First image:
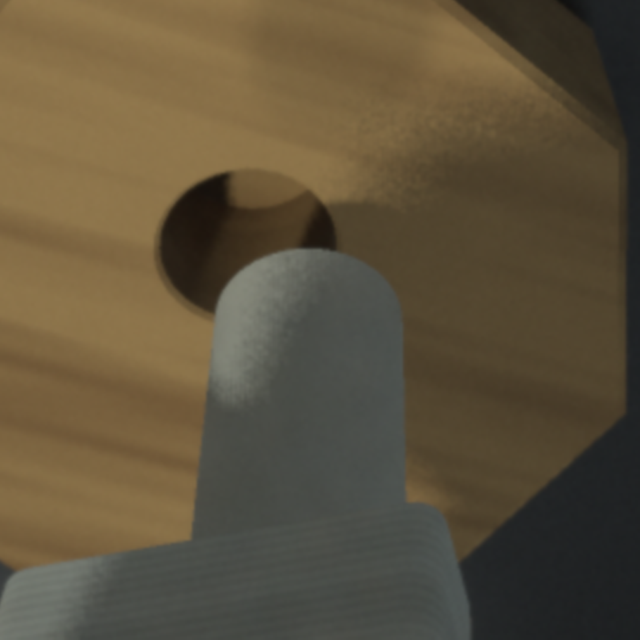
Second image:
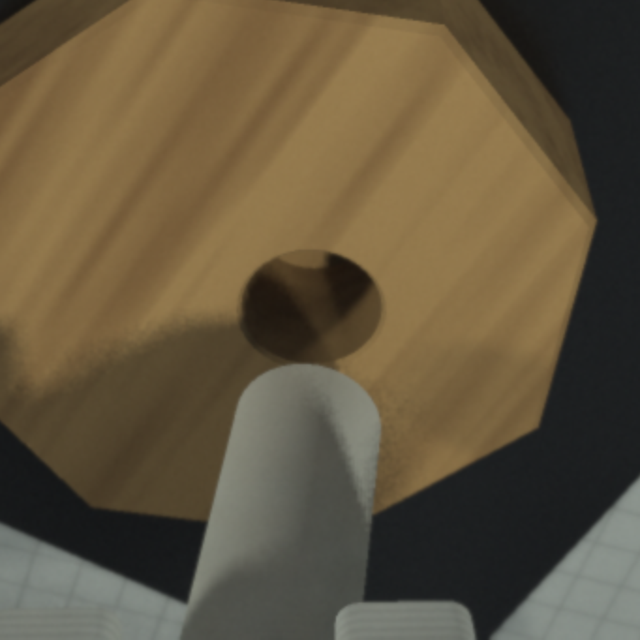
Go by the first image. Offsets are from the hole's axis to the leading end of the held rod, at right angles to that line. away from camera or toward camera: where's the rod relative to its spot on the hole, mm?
toward camera, 1 mm
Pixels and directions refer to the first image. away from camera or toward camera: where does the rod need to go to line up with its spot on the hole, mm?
away from camera, 1 mm
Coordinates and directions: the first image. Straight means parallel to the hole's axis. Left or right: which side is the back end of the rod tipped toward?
Left
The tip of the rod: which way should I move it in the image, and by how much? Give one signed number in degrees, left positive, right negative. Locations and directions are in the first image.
1.9°
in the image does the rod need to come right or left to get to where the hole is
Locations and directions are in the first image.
left
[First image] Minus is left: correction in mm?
-4 mm
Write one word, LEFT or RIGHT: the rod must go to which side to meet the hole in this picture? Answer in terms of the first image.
LEFT
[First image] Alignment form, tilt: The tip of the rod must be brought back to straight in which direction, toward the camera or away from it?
The tip must be brought back 6.0° away from the camera.
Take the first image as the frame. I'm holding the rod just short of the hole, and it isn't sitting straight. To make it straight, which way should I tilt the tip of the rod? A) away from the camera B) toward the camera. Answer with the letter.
A
